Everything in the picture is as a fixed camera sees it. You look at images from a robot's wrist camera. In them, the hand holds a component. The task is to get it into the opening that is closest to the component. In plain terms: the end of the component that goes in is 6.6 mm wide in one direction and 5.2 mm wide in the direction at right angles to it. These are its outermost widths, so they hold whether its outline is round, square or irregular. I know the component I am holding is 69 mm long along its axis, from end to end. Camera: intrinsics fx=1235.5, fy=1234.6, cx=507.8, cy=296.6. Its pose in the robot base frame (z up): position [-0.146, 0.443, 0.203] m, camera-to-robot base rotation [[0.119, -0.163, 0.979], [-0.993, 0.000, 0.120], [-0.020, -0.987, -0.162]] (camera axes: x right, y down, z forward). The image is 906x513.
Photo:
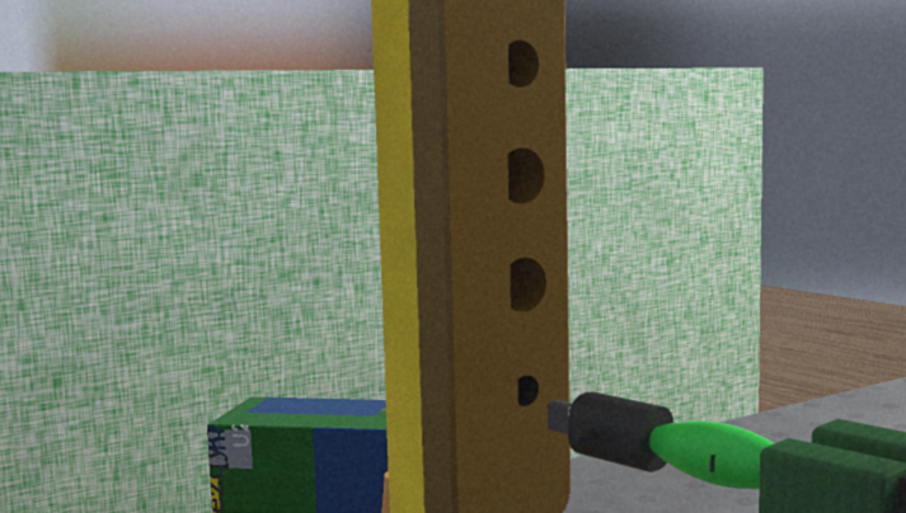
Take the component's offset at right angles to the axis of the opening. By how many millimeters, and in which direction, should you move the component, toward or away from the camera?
1 mm toward the camera

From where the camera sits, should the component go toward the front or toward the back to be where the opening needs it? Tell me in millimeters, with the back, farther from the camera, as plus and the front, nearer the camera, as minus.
-1 mm

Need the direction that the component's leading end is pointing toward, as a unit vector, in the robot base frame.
[0.61, 0.80, 0.01]

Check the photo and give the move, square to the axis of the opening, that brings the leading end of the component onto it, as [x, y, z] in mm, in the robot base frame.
[-0.1, 0.1, 3.4]

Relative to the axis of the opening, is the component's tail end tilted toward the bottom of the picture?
No

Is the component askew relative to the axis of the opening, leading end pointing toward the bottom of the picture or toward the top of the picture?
Down

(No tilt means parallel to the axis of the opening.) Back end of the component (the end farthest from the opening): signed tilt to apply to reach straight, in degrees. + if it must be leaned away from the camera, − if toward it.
-11.1°

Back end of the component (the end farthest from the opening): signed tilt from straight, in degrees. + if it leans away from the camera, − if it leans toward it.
11.1°

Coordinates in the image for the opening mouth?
(525, 390)

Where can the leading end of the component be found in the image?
(553, 414)

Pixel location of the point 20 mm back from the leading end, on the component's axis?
(626, 432)

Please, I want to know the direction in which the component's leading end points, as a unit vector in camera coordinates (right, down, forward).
[-0.72, -0.11, 0.69]

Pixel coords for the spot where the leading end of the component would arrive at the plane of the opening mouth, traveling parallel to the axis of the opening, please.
(526, 405)
